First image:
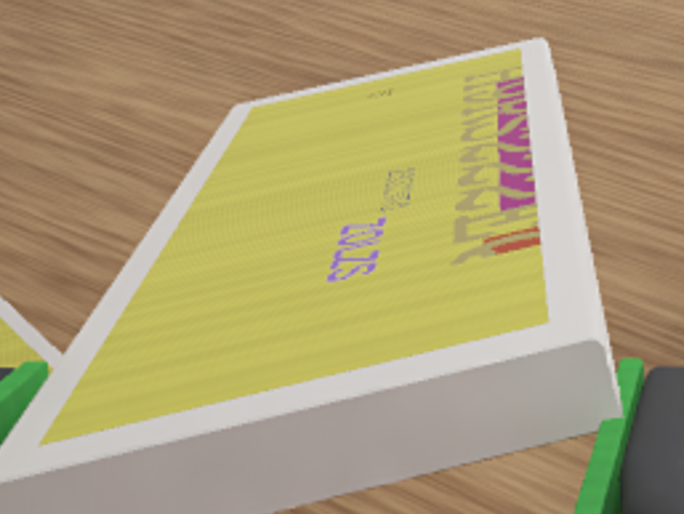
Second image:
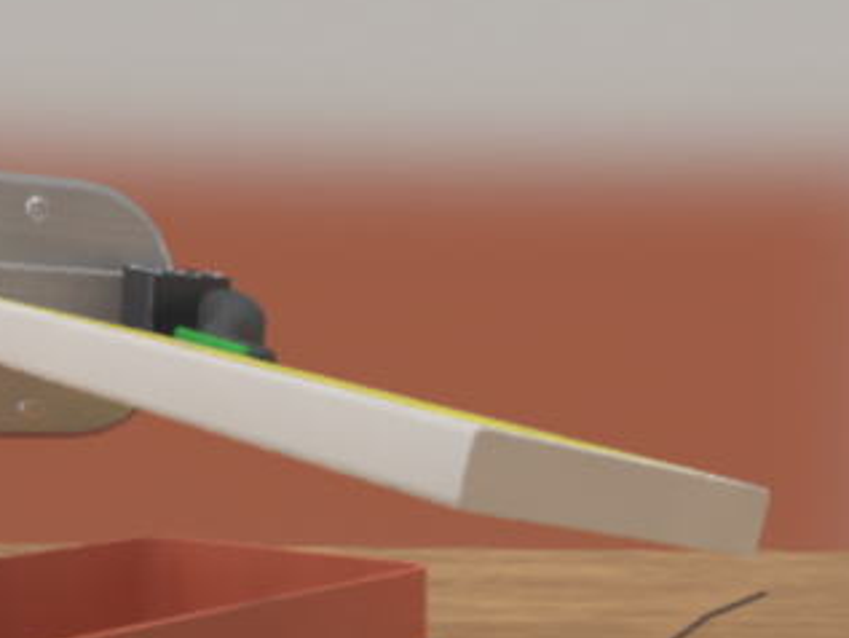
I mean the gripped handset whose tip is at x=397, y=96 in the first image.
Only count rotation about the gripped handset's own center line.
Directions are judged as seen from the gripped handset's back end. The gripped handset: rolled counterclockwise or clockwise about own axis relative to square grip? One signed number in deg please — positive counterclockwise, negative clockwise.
10

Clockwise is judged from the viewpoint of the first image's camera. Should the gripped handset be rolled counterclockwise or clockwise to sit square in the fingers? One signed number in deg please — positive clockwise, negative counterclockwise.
10

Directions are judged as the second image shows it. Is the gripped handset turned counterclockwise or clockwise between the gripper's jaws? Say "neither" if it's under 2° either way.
Clockwise

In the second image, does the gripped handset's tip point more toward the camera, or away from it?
Toward

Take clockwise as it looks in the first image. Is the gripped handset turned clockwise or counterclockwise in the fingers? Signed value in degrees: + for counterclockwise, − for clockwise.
10

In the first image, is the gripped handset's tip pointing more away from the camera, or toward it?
Away
